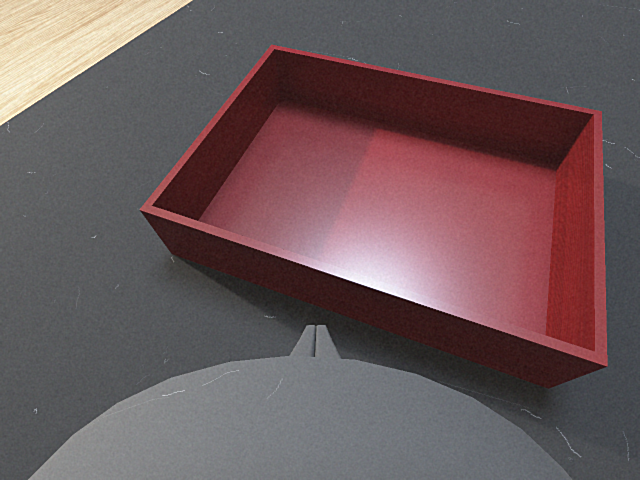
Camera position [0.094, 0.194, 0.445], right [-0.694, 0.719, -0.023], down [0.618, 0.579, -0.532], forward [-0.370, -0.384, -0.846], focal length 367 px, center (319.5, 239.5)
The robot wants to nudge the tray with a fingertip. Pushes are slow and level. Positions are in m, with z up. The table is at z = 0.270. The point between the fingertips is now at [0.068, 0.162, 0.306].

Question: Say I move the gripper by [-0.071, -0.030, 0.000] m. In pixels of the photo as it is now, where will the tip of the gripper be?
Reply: [375, 194]

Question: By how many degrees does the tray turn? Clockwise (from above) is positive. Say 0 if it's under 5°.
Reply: 0

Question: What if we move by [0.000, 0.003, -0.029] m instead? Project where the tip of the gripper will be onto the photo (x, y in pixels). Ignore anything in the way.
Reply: [324, 367]

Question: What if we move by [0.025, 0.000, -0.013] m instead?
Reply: [272, 399]

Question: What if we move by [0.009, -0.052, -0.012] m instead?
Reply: [221, 287]

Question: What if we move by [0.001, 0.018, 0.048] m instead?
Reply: [360, 340]
